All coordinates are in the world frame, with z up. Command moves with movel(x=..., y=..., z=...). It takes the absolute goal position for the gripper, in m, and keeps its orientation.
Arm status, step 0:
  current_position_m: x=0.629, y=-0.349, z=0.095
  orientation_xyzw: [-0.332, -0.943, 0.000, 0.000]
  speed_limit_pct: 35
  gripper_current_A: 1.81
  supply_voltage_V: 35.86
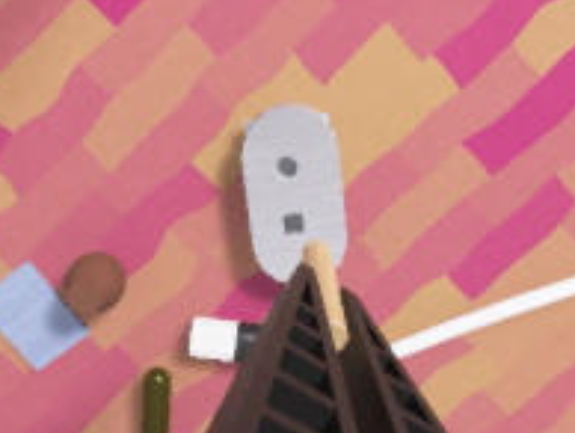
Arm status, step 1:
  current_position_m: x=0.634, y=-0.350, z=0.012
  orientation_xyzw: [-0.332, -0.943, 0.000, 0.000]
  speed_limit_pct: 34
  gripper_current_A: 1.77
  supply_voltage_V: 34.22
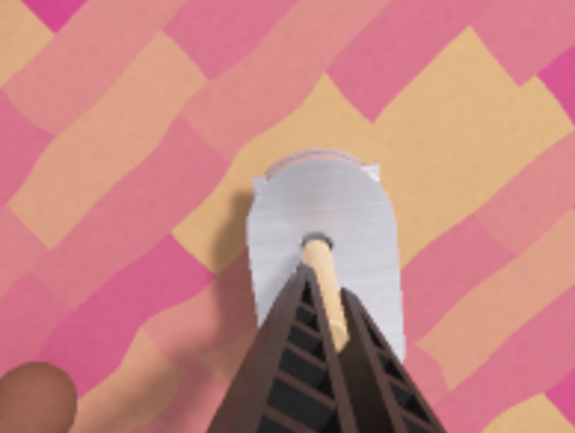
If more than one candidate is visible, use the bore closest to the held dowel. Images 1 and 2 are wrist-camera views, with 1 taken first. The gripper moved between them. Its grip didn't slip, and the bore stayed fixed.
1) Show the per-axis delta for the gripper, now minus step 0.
x=0.005, y=-0.001, z=-0.083
